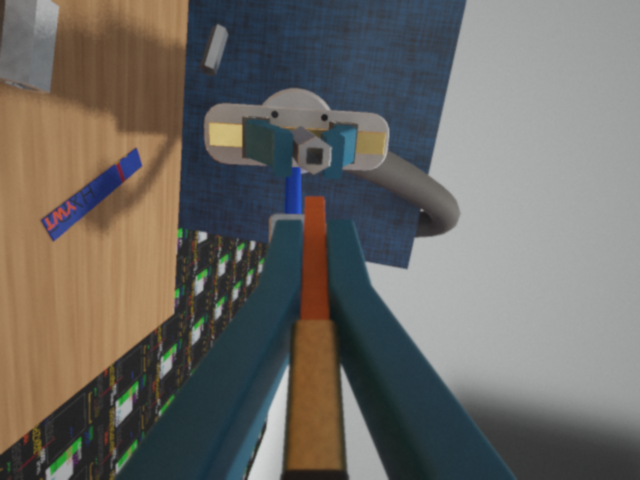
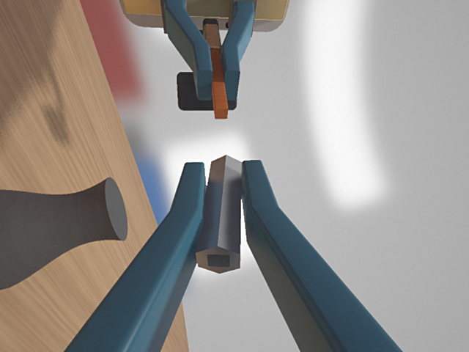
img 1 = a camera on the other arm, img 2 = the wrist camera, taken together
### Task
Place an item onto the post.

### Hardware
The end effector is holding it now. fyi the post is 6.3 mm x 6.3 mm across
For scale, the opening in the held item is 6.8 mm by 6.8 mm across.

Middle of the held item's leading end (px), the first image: (314, 156)
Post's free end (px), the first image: (314, 204)
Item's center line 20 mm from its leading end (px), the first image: (307, 148)
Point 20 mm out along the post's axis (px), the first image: (314, 176)
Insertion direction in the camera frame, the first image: [0.00, 0.60, -0.80]
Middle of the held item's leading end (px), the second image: (226, 168)
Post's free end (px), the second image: (221, 114)
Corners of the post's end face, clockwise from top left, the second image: (215, 109), (228, 109), (227, 118), (214, 119)
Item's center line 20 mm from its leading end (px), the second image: (223, 201)
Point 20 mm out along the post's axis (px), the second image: (225, 145)
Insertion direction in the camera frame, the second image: [-0.11, -0.81, 0.57]
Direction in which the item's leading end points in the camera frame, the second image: [0.04, -0.64, 0.77]
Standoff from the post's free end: 29.8 mm
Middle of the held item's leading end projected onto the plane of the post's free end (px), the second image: (220, 120)
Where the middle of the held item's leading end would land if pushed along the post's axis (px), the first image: (314, 194)

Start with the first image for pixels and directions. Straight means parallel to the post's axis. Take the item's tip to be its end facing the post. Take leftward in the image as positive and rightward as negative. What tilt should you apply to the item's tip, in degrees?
10°

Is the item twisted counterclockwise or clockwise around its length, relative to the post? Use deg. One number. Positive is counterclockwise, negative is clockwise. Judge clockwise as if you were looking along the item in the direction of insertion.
5

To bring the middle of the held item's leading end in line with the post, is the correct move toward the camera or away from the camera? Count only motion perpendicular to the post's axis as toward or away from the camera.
Away

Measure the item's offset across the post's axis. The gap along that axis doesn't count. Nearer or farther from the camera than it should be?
nearer

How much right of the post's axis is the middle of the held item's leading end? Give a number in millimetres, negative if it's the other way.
0.0

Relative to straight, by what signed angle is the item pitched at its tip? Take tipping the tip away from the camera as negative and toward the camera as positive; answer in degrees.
+14°

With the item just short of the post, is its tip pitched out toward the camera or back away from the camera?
Out toward the camera
